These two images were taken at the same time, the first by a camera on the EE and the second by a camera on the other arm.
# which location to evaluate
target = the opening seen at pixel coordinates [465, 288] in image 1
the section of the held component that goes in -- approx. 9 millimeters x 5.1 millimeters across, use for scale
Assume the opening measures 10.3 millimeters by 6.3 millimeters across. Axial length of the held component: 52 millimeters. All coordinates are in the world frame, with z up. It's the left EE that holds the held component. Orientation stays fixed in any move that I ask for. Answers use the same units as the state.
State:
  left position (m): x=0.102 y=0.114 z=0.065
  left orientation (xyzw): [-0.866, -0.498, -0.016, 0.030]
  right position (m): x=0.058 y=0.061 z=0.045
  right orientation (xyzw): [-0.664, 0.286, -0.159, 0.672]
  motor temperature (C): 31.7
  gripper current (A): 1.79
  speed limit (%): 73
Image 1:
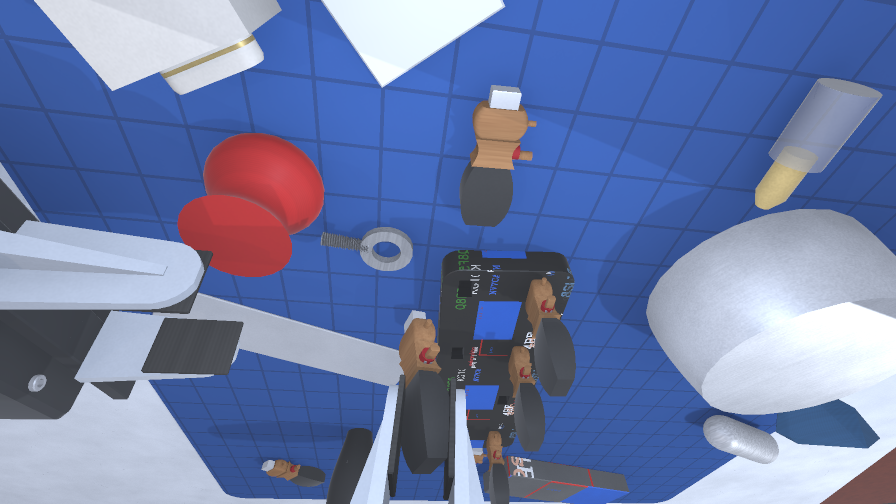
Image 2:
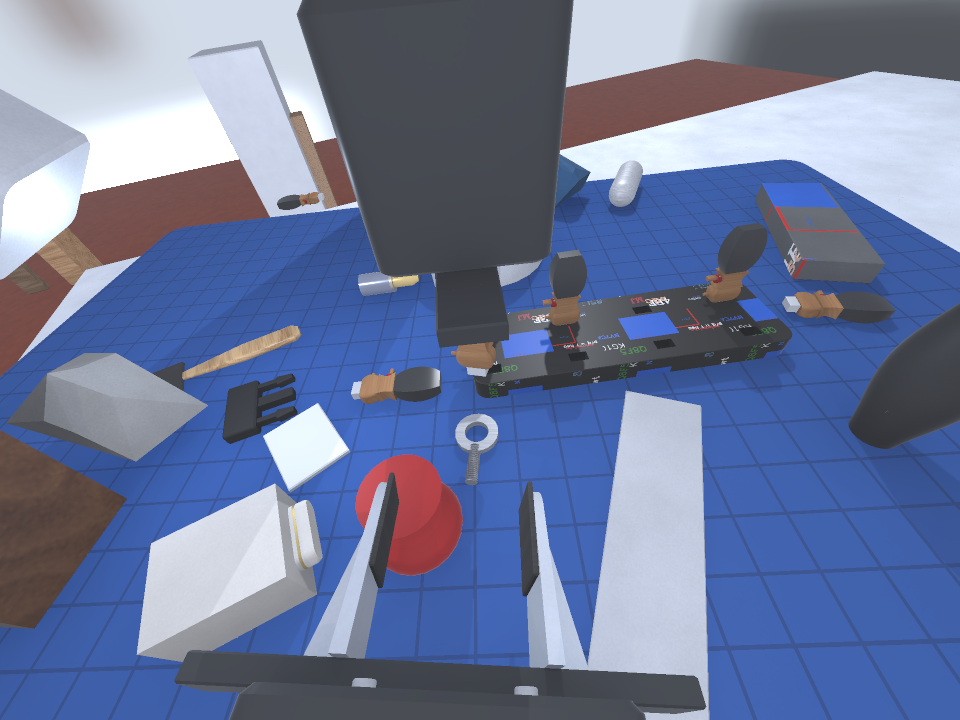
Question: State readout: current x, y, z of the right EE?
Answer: x=0.058 y=0.061 z=0.045
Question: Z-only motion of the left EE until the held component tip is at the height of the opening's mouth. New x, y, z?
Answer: x=0.102 y=0.114 z=0.042
